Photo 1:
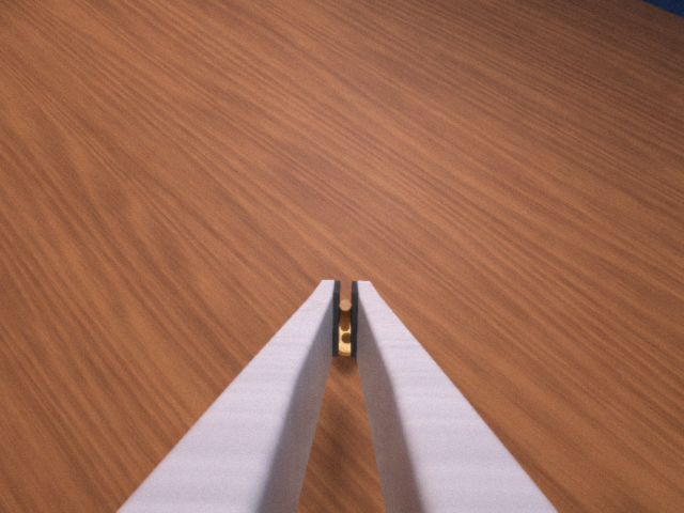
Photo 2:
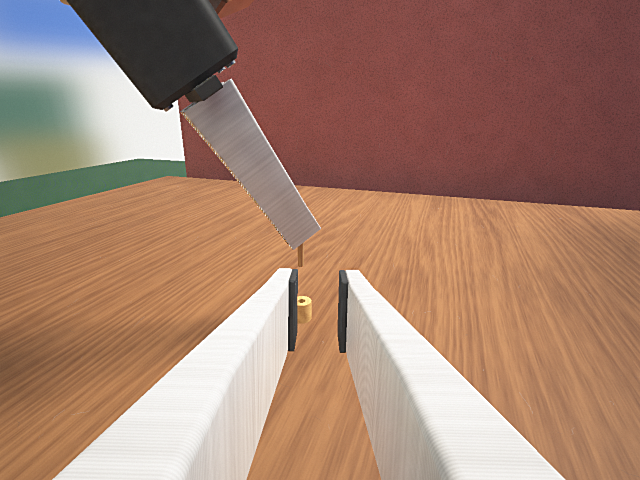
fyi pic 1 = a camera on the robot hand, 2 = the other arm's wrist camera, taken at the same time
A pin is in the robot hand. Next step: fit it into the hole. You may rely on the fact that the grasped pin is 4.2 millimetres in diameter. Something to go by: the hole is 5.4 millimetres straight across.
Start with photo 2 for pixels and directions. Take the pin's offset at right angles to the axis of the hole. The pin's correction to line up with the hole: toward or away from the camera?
Toward
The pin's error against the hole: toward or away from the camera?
Away
